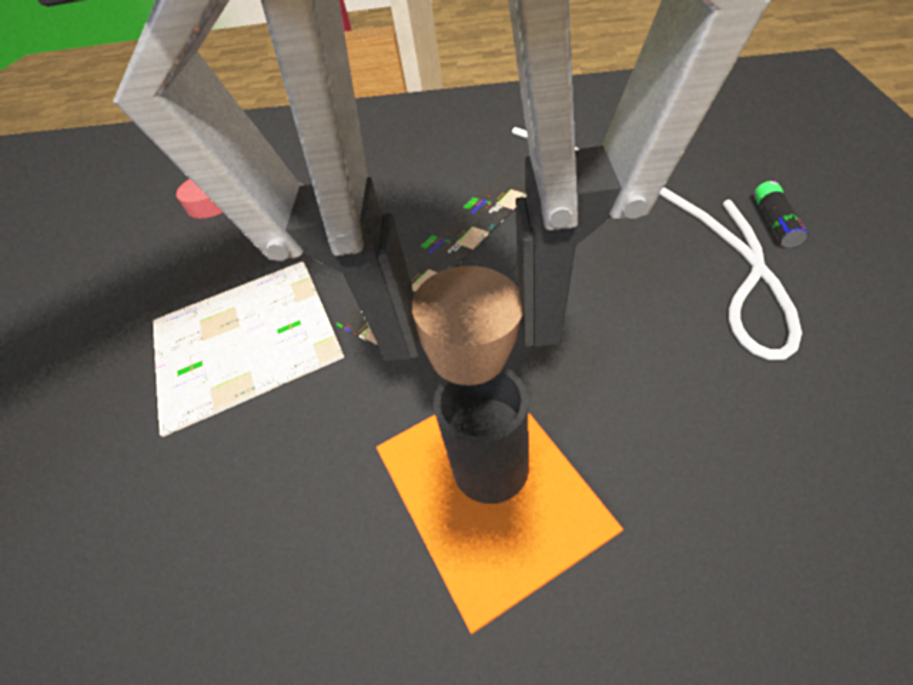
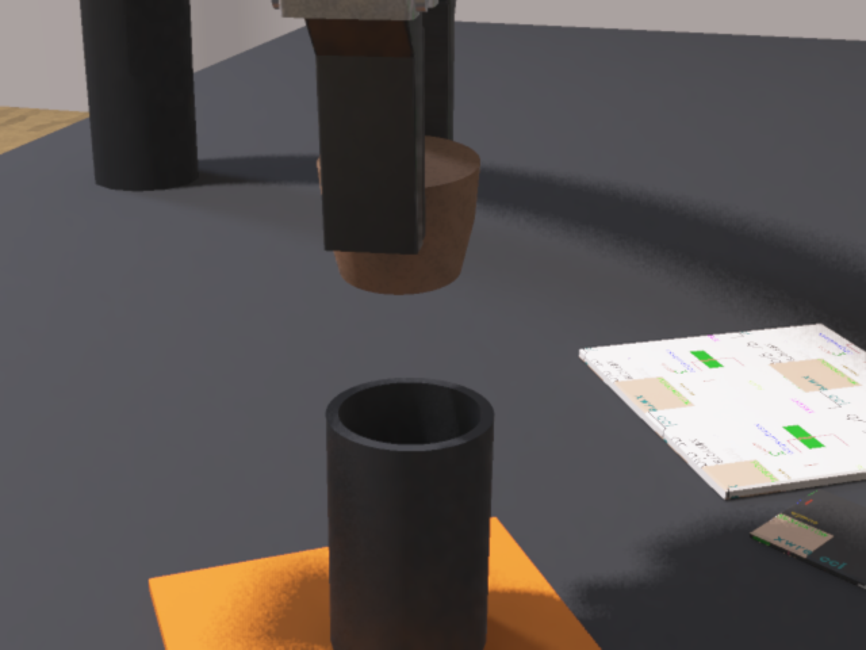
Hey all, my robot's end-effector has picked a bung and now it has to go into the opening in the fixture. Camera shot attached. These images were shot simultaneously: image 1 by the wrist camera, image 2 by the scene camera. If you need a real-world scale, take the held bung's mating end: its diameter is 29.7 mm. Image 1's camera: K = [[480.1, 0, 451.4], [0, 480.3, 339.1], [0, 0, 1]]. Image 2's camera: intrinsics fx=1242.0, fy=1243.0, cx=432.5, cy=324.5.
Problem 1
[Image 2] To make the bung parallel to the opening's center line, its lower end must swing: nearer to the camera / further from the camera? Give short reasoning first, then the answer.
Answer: Lower end at (400, 268)
10 mm back along its center line: (399, 222)
If it were straight, that would be at (400, 220)
The difference has a component of 1.4 px nearer to the camera
At about 1.48 px/mm, that's 1.4 / 1.48 = 0.9 mm
Its top leans asin(0.9 / 10) = 5° that way, so its lower end points further from the camera
Answer: nearer
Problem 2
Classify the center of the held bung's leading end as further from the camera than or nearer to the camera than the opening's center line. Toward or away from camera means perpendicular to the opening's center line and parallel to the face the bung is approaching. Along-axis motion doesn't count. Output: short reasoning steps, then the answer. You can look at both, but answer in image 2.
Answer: Image 2: lower end at (400, 268), opening at (410, 412)
Image 1: lower end at (468, 353), opening at (480, 400)
Let g be the gap along the axis, d the offset away from image 2's camera, and s the offset to the right in image 2
s ≈ -2.1 mm
In image 2 it looks 28.6 mm out along the axis: 0.9 g + 0.43 d = 28.6
In image 1 it looks -1.4 mm across the axis (right is positive): -1.0 d - 0.08 s = -1.4
Solving: g = 31.0 mm, d = 1.6 mm
Answer: further
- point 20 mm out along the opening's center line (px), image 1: (475, 367)
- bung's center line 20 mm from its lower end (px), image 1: (467, 309)
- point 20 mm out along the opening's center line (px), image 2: (410, 322)
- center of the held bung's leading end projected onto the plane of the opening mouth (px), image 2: (399, 408)
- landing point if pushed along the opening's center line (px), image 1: (477, 405)
